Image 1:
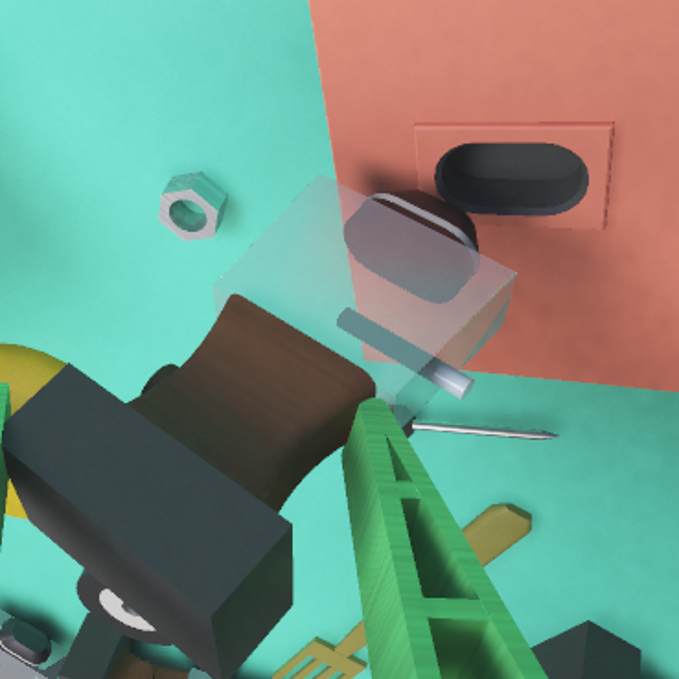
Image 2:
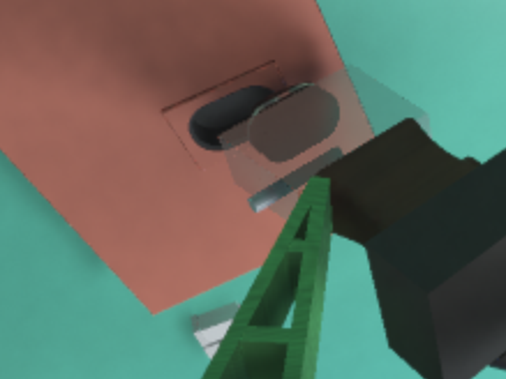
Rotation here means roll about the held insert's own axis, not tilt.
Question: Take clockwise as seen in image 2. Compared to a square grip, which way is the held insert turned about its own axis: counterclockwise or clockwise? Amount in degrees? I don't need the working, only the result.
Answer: counterclockwise, 13°
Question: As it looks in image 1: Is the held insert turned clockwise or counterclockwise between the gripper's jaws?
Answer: counterclockwise
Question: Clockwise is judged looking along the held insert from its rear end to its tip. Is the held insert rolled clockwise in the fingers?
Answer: no
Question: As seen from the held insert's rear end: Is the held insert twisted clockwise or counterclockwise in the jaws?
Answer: counterclockwise
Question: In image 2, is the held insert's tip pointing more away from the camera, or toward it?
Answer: away
